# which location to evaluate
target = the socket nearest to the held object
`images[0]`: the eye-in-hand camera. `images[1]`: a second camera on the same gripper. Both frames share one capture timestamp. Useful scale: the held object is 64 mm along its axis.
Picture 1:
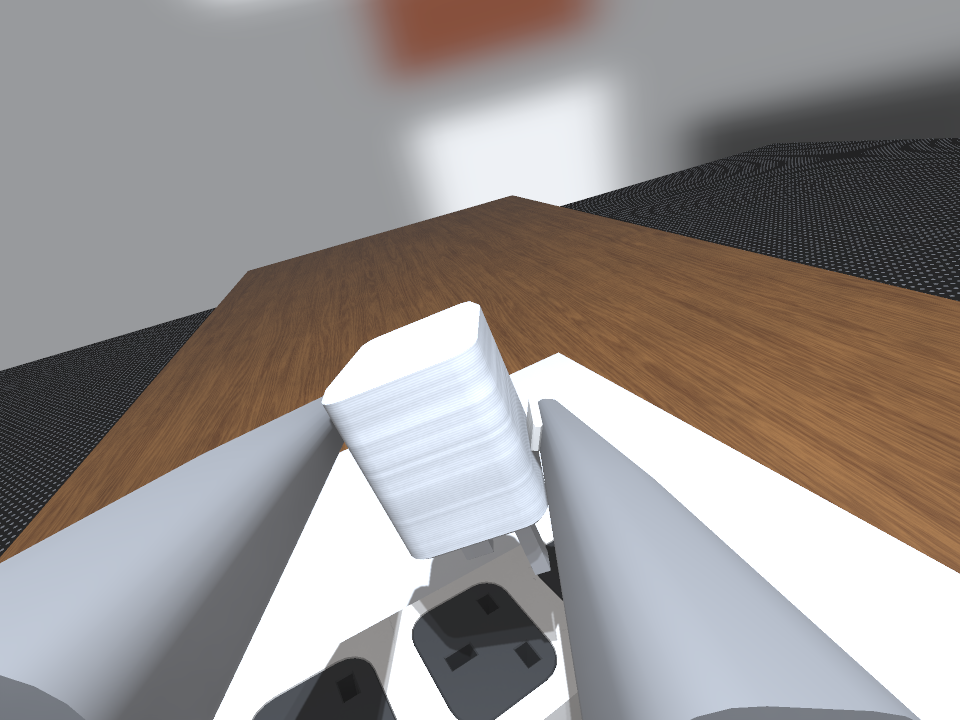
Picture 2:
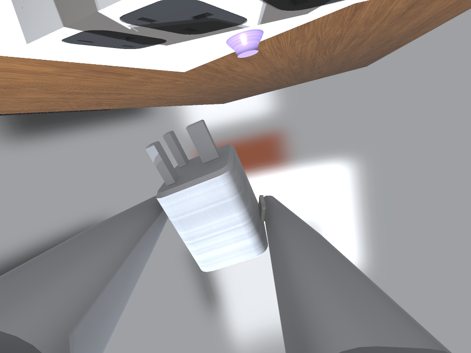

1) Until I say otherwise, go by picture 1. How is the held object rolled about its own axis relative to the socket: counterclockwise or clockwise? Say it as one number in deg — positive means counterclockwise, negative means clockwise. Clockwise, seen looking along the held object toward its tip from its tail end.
-33
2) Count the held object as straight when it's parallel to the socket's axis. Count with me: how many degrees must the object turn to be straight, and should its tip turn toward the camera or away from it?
2 degrees, away from the camera.
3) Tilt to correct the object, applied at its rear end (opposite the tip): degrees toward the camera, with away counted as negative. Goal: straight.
2°
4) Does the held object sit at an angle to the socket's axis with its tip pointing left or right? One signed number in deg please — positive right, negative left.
19
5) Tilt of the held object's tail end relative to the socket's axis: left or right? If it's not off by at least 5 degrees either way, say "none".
Left
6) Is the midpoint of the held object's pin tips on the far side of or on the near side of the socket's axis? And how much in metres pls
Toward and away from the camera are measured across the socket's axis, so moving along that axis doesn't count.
0.0017 m to the near side
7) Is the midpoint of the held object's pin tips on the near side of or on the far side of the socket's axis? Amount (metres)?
0.0017 m to the near side
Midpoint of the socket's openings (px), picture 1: (481, 642)
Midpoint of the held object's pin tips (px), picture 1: (506, 544)
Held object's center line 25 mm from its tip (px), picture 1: (471, 473)
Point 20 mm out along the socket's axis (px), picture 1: (478, 595)
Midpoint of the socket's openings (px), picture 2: (187, 21)
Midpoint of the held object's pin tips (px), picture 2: (179, 129)
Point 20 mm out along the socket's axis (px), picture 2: (194, 78)
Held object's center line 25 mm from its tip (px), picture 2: (203, 177)
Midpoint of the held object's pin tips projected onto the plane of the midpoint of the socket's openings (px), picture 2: (163, 21)
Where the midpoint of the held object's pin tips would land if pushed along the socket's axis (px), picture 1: (510, 645)
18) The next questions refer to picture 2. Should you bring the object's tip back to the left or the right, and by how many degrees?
The right, 19°
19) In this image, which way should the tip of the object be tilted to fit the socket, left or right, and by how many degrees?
Right, 19 degrees
